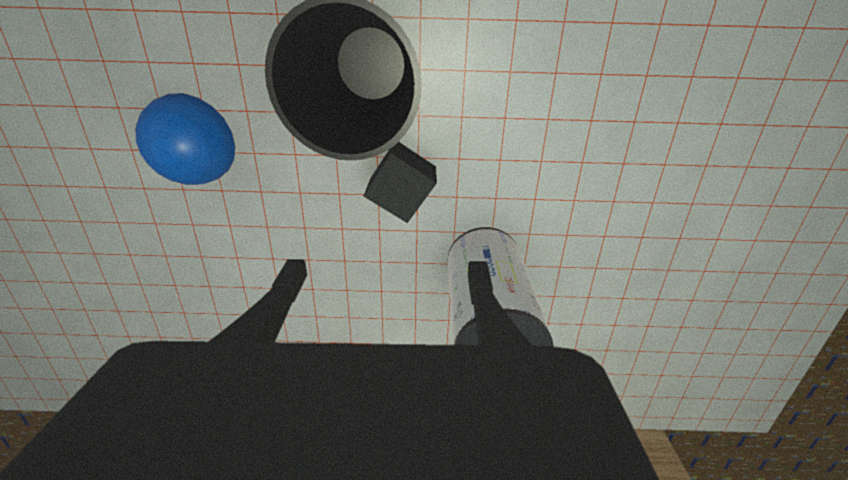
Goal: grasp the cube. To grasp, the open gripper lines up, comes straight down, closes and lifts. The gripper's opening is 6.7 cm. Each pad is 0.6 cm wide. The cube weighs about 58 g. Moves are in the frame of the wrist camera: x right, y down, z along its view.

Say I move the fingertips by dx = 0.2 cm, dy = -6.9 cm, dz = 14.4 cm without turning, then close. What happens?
It slips out as the fingers close.

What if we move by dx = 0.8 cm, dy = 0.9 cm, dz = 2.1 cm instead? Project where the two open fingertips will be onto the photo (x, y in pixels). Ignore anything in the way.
(337, 284) and (480, 286)

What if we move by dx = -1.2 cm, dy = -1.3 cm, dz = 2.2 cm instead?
(294, 237) and (436, 239)

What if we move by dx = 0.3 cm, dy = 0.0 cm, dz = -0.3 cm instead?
(311, 268) and (475, 270)

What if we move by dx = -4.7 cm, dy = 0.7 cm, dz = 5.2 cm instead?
(247, 273) and (370, 275)

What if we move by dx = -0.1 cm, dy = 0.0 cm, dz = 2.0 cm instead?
(316, 264) and (460, 266)

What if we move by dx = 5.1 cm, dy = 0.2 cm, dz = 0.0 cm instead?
(430, 273) and (591, 274)

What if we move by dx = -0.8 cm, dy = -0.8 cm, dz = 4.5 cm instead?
(316, 246) and (443, 248)

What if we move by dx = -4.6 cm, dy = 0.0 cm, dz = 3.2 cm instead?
(232, 263) and (367, 264)
